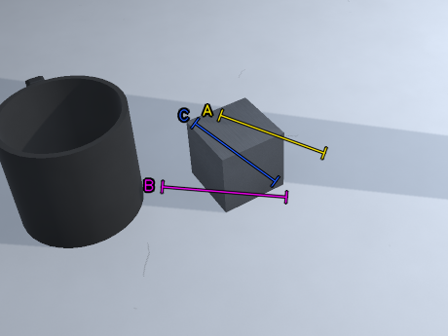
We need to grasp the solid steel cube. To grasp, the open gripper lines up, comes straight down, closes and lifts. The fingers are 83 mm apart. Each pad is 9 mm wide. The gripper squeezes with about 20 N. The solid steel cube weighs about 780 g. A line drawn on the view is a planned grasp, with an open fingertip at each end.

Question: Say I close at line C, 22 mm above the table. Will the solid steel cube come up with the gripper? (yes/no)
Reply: yes
